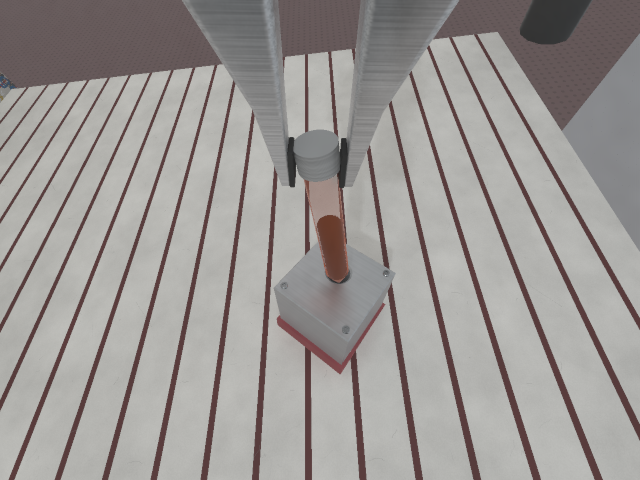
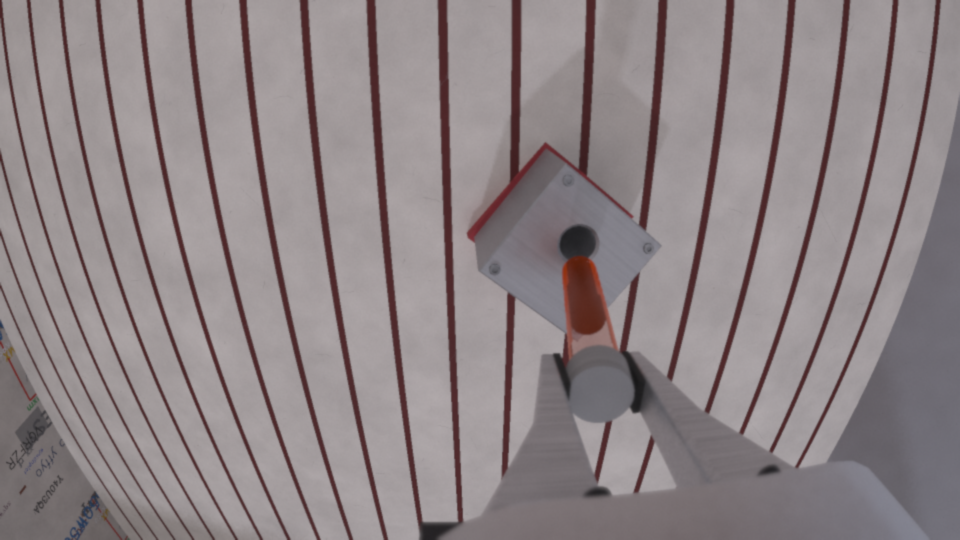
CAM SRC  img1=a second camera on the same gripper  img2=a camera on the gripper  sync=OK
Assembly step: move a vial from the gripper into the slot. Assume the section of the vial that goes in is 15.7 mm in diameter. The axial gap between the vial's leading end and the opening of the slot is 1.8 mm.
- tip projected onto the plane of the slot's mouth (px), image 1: [338, 281]
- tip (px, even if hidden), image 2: [577, 262]
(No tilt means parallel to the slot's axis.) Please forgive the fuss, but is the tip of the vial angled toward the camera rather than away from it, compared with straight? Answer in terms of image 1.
No
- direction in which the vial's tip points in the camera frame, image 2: [0.12, -0.33, 0.94]
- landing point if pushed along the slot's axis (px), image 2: [576, 261]
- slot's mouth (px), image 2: [578, 245]
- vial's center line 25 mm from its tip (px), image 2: [581, 281]
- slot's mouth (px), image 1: [338, 271]
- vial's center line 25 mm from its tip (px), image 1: [335, 260]
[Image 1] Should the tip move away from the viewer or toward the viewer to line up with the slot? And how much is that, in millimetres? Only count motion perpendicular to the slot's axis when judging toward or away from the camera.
7.8 mm away
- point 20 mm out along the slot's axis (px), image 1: [340, 256]
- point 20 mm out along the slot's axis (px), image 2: [588, 259]
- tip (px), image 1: [338, 280]
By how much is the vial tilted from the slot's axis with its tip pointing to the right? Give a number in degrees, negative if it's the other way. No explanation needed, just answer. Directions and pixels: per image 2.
9
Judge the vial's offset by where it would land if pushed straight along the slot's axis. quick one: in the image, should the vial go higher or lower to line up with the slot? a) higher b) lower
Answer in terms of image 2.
a
